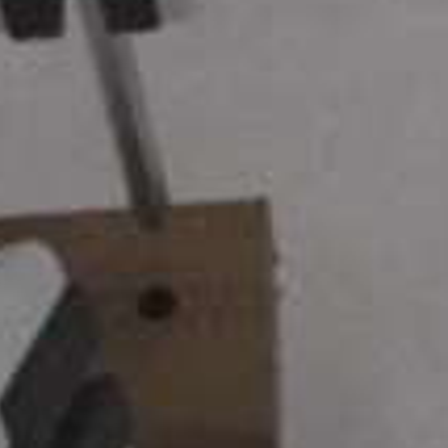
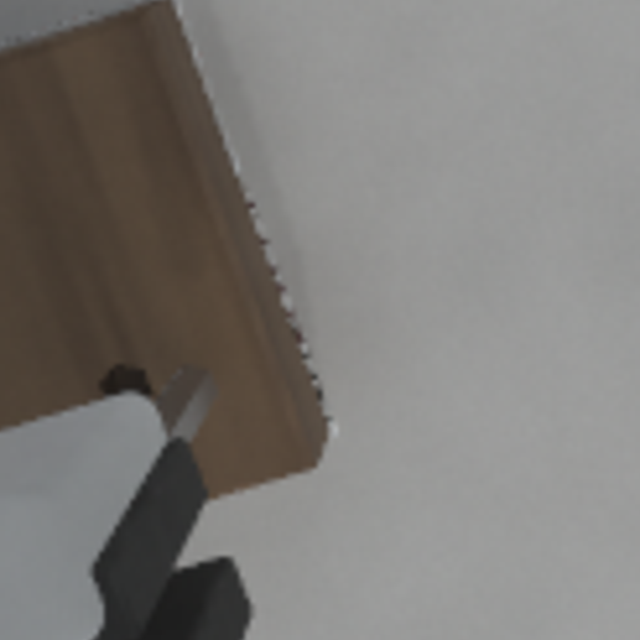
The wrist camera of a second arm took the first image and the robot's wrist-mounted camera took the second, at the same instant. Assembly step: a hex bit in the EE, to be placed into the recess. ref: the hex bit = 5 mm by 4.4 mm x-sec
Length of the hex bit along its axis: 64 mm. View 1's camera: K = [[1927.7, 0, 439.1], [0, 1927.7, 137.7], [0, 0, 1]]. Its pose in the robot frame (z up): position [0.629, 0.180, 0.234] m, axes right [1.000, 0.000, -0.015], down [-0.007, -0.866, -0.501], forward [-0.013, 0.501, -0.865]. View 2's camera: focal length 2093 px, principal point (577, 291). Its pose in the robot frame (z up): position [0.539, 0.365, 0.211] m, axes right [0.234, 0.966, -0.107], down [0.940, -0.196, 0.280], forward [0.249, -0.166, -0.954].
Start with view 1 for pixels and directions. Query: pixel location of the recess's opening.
(156, 302)
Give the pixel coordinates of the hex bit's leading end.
(153, 219)
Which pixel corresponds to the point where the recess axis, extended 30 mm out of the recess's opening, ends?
(119, 162)
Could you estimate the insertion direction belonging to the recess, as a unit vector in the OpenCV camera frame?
[0.02, 0.59, 0.80]
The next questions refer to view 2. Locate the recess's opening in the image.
(126, 388)
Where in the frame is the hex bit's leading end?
(194, 386)
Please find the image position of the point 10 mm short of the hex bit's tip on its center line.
(175, 417)
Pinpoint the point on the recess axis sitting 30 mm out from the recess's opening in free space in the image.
(55, 488)
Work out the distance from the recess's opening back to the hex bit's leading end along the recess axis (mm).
6.2
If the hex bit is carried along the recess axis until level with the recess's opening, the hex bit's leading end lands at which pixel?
(204, 368)
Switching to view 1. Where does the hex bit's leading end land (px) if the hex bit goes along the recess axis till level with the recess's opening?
(160, 246)
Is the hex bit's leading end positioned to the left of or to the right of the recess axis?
Right
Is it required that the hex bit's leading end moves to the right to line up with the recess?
No
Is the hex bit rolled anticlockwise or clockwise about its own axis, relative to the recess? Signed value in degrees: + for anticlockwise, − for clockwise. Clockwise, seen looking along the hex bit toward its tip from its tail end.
0
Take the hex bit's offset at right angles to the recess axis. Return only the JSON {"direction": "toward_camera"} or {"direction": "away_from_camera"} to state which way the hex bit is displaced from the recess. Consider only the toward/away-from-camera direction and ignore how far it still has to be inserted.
{"direction": "away_from_camera"}
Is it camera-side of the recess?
No.
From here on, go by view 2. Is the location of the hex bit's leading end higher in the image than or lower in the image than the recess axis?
Higher
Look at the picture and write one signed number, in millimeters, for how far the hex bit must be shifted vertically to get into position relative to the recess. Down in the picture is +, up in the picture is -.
+2.2 mm
